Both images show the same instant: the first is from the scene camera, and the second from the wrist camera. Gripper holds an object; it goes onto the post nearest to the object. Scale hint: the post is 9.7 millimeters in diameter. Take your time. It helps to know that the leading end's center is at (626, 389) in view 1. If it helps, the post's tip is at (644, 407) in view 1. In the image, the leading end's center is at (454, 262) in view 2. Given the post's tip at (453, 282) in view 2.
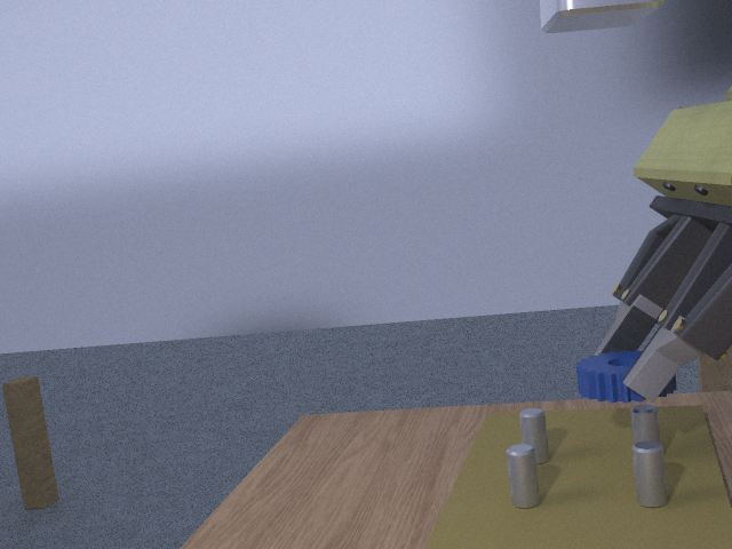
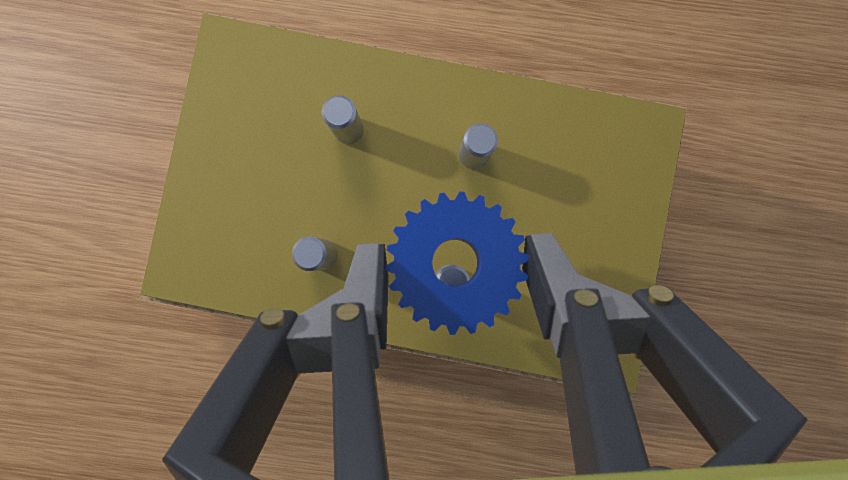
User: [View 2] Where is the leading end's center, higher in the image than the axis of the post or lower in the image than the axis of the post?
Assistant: Higher
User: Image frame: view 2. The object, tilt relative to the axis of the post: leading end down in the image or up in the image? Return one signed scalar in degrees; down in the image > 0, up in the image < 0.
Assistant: 0
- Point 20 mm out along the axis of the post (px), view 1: (639, 354)
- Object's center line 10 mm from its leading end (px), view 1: (624, 362)
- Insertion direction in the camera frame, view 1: [0.12, 0.98, 0.13]
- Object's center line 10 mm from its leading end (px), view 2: (457, 262)
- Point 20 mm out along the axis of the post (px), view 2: (458, 286)
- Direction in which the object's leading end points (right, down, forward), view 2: [0.00, 0.04, 1.00]
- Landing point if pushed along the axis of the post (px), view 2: (452, 262)
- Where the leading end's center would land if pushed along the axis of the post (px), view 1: (628, 408)
